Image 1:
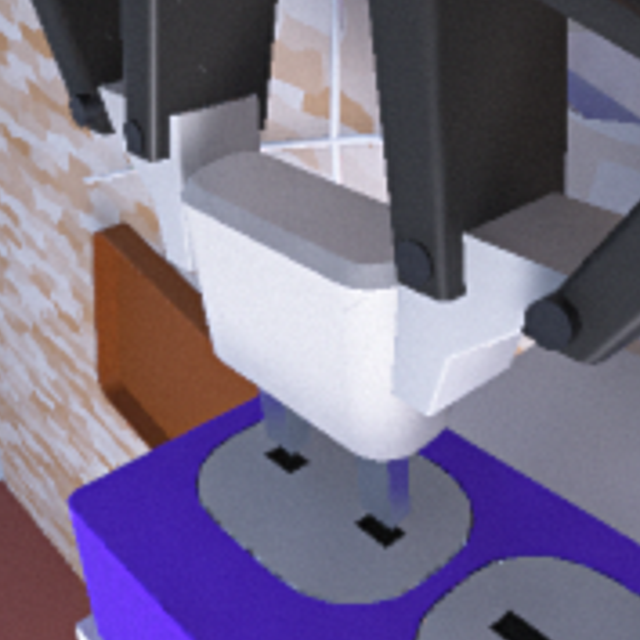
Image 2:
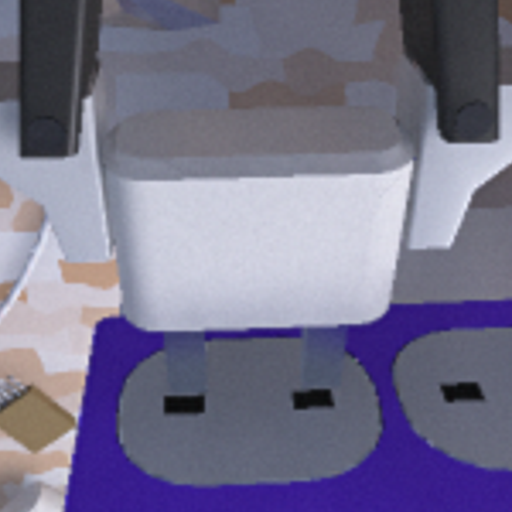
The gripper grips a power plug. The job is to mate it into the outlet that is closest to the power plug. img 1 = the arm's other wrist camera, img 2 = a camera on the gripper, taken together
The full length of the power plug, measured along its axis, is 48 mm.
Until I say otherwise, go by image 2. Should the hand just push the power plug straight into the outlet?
No. Swing the power plug's rear end 7° farther from the camera, pivoting on its tip. Shift the power plug 1 mm left. Then slide it straight in.
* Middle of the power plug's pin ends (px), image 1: [334, 474]
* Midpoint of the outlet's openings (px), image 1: [331, 491]
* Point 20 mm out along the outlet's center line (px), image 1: [331, 391]
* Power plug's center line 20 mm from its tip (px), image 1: [323, 378]
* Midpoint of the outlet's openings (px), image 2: [248, 402]
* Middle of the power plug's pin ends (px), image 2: [254, 383]
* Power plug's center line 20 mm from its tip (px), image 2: [255, 294]
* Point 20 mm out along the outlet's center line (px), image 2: [247, 307]
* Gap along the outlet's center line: 4 mm
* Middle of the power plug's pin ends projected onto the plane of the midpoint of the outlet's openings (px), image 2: [254, 402]
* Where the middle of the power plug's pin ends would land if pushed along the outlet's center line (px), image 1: [334, 495]
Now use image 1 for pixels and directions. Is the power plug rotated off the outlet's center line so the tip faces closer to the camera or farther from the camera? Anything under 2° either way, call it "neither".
Farther
